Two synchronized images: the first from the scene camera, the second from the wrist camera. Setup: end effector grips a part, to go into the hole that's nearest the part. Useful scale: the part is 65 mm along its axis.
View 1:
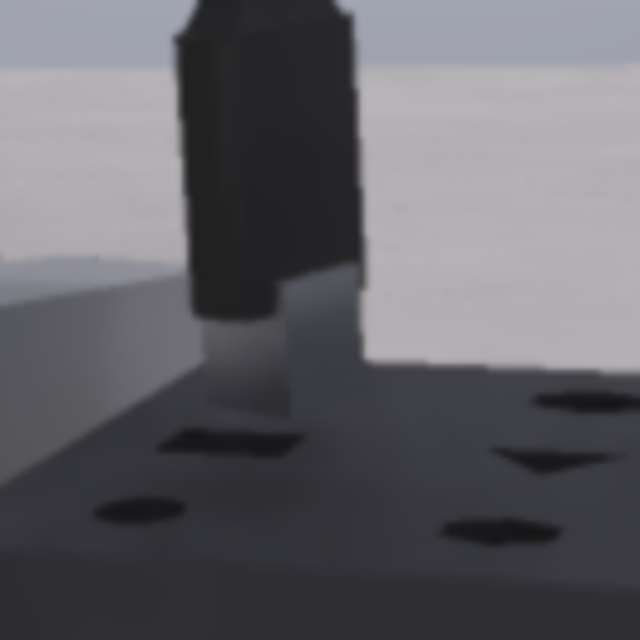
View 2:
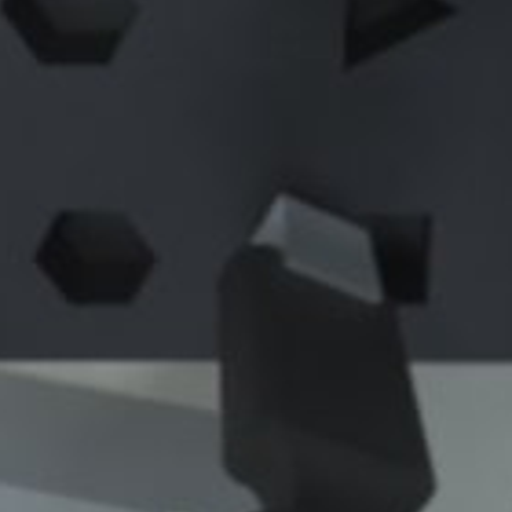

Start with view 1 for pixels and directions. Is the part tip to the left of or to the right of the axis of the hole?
Right

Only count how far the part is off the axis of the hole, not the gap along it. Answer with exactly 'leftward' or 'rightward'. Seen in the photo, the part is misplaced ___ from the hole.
rightward

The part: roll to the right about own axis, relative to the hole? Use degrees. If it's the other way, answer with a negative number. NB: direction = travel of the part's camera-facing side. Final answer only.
-29.3

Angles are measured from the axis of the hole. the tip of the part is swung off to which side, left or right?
right

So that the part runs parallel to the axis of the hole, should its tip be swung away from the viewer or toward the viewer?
Toward

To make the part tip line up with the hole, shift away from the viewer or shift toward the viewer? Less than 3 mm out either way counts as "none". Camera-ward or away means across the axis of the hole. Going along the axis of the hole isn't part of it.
Toward

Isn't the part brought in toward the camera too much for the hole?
No
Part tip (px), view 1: x=286, y=400
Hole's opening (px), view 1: x=231, y=442
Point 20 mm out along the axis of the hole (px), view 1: x=232, y=227
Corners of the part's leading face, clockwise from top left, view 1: x=210, y=405, x=282, y=382, x=362, y=395, x=290, y=419
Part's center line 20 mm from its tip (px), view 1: x=274, y=192
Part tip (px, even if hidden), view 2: x=300, y=247
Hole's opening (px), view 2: x=376, y=260
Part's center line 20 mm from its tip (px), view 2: x=316, y=361
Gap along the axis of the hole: 0.0028 m
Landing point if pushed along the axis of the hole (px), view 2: x=301, y=234
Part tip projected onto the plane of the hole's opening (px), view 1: x=286, y=429
